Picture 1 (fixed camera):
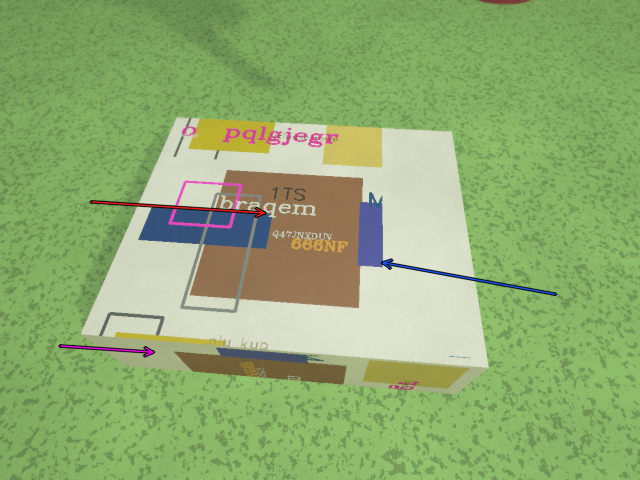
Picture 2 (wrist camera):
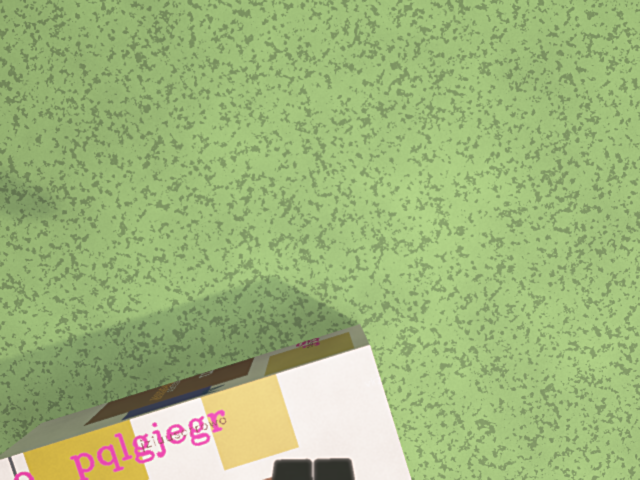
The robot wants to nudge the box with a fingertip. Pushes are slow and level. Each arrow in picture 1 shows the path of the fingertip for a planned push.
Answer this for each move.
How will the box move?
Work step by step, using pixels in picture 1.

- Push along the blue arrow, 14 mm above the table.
Center of mass: (300, 240)
Path: (555, 294) to (382, 262)
Looking along the push, its line passes 1 mm left of the center of mass.
That leaves almost no lever to turn it.
Answer: It slides along with almost no turn.
